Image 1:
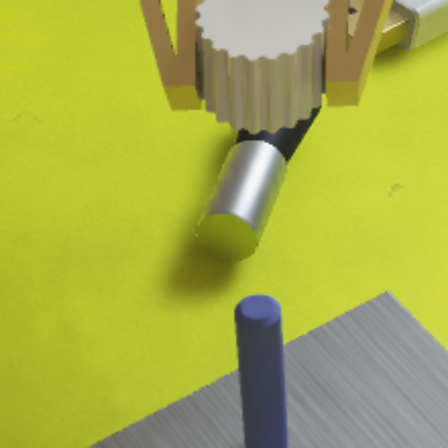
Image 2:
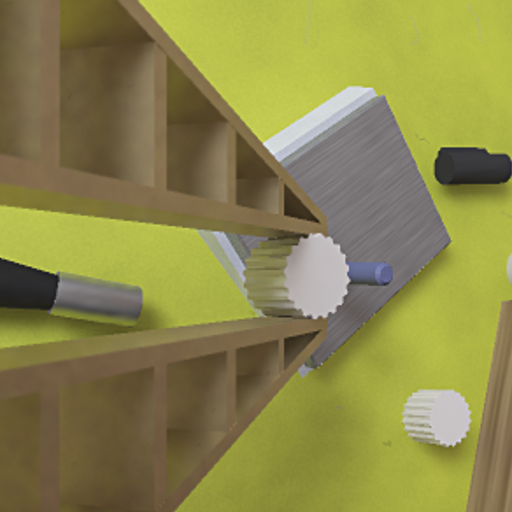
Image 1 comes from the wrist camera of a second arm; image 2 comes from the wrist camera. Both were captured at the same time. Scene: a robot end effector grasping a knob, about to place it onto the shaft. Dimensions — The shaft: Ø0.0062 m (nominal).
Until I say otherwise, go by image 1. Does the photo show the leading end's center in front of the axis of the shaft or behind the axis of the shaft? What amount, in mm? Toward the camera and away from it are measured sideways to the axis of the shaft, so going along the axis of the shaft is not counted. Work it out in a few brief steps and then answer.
Image 1: leading end at (263, 86), shaft at (257, 306)
Image 2: leading end at (276, 277), shaft at (386, 274)
Let g be the gap along the axis, d the offset away from image 1's camera, and s the offset to the right in image 1
s ≈ 2.6 mm
In image 1 it looks 30.7 mm out along the axis: 0.67 g + 0.74 d - 0.01 s = 30.7
In image 2 it looks -24.3 mm out along the axis: 0.66 g - 0.75 d - 0.08 s = -24.3
Solving: g = 5.3 mm, d = 36.8 mm
Final answer: Behind, 36.8 mm
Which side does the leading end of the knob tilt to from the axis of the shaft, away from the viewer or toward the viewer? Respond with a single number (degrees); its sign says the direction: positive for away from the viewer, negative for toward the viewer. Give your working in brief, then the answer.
Leading end at (263, 86)
10 mm back along its center line: (262, 34)
If it were straight, that would be at (259, 30)
The difference has a component of 4.0 px toward the viewer
At about 4.83 px/mm, that's 4.0 / 4.83 = 0.8 mm
Its back end leans asin(0.8 / 10) = 5° that way, so its leading end points away from the viewer
Final answer: 5
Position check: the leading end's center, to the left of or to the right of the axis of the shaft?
Right
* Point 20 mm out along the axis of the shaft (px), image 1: (249, 198)
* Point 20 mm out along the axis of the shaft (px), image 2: (440, 275)
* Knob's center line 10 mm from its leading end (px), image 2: (305, 276)
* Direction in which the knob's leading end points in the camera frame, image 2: [-0.73, 0.02, 0.69]
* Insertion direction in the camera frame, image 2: [-0.67, -0.02, 0.74]
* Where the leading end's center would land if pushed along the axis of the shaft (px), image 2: (264, 276)
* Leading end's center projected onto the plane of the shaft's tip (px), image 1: (264, 115)
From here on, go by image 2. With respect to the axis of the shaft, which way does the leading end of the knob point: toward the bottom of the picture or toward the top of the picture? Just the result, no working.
Down
